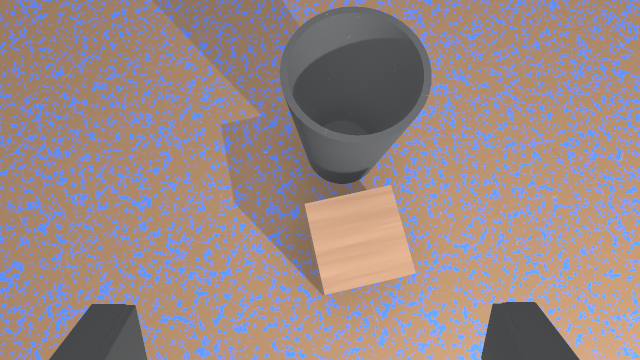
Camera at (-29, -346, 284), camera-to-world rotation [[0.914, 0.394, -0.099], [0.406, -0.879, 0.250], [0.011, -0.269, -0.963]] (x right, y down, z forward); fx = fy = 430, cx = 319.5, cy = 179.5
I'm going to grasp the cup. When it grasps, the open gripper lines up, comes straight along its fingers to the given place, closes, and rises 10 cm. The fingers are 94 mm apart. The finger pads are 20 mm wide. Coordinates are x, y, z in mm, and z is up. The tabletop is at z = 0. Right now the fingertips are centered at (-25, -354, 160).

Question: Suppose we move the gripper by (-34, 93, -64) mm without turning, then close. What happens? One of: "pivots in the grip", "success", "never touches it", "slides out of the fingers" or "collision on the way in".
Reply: success

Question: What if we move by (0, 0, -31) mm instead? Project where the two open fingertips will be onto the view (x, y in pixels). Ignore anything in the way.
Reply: (177, 326) and (451, 324)

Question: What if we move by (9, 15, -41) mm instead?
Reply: (226, 294) and (479, 293)

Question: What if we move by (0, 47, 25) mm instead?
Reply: (201, 152) and (584, 152)
